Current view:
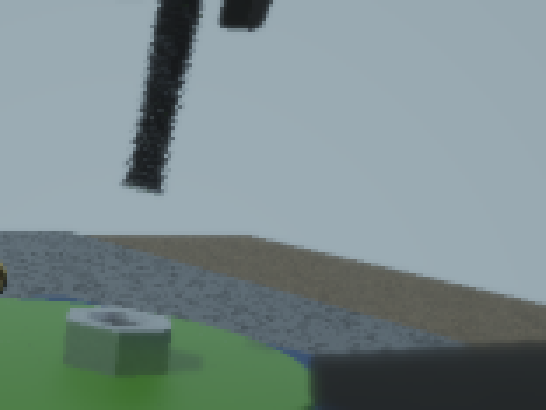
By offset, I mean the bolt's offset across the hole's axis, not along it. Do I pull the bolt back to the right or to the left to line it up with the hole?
left
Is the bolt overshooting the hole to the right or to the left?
right
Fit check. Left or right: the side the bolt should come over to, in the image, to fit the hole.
Left
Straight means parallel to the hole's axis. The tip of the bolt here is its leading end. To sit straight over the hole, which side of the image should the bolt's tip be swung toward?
Right
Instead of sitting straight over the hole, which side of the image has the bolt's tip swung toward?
Left
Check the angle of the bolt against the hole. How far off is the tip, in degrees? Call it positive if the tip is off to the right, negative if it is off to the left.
-6.1°
